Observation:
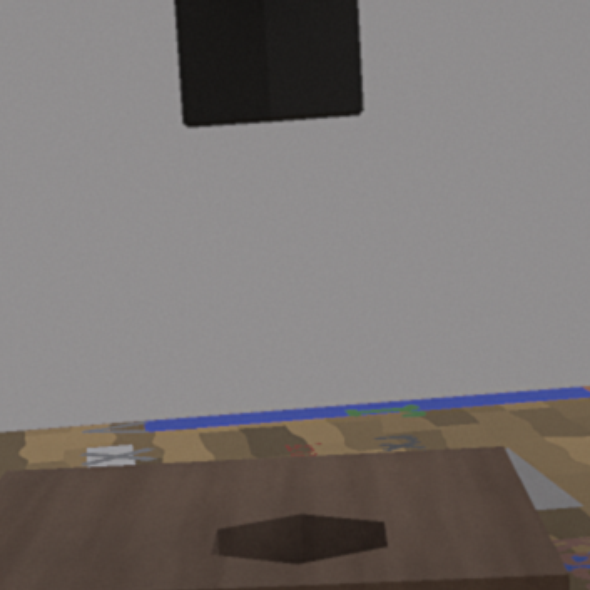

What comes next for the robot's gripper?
It's lined up and straight, so slide it straight in.
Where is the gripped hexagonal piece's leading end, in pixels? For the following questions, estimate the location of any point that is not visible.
(274, 121)
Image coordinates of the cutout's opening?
(299, 537)
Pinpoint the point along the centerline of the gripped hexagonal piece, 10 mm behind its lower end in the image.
(269, 43)
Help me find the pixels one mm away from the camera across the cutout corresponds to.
1.9
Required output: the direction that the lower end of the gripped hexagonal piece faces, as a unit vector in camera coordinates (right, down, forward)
[0.07, 0.98, 0.17]
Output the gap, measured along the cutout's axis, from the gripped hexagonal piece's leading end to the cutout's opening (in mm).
55.8 mm
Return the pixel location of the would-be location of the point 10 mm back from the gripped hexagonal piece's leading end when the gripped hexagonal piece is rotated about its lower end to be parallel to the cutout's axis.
(269, 43)
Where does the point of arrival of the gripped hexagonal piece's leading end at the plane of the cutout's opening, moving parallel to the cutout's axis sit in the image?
(299, 537)
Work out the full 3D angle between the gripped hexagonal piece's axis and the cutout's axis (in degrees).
0.1 degrees
